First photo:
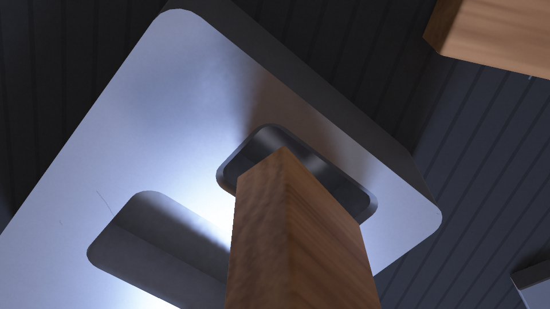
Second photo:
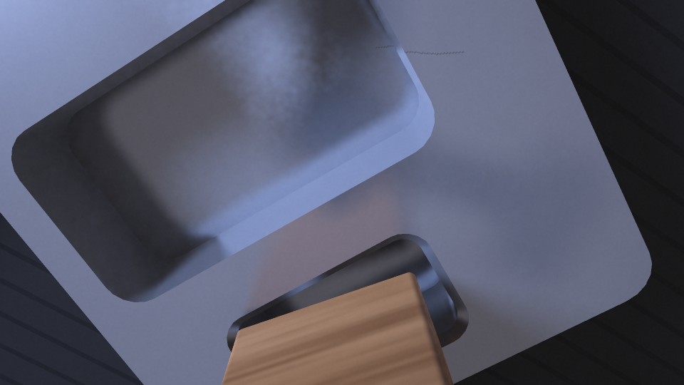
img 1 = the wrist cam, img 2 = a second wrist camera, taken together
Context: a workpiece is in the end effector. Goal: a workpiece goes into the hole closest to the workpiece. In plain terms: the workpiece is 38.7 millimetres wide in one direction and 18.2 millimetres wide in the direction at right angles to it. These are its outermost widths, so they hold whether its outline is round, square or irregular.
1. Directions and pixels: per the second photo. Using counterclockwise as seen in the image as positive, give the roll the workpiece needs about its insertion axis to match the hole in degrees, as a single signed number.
10
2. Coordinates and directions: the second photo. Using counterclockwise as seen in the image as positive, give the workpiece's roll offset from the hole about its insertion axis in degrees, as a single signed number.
-10
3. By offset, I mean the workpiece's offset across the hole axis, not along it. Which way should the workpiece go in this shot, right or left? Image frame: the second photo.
It should go right.
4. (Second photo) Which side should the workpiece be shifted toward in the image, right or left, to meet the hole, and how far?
Right, 2 mm
